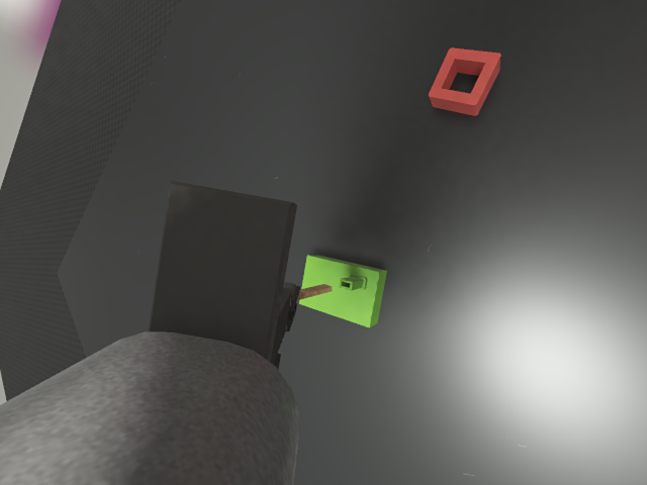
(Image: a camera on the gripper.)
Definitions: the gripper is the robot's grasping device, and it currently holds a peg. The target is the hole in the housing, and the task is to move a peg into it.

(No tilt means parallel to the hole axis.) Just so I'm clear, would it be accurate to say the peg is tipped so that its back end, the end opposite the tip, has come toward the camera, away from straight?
No

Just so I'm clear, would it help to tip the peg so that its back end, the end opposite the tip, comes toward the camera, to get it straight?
Yes

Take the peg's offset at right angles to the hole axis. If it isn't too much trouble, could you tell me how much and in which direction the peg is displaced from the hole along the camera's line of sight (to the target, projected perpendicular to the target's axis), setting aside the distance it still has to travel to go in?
3.2 mm toward the camera

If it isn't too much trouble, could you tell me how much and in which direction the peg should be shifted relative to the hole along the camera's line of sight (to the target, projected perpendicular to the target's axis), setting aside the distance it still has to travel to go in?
3.2 mm away from the camera
